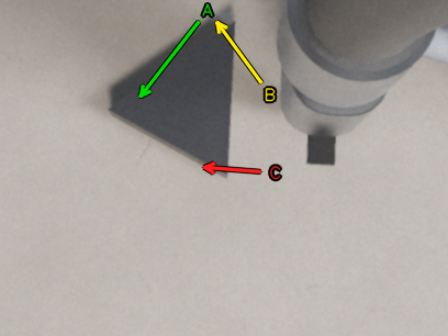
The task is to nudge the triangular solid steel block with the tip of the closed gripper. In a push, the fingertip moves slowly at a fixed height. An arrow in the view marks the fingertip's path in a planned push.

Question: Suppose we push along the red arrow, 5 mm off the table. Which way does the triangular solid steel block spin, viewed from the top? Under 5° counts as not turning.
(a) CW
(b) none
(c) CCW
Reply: a
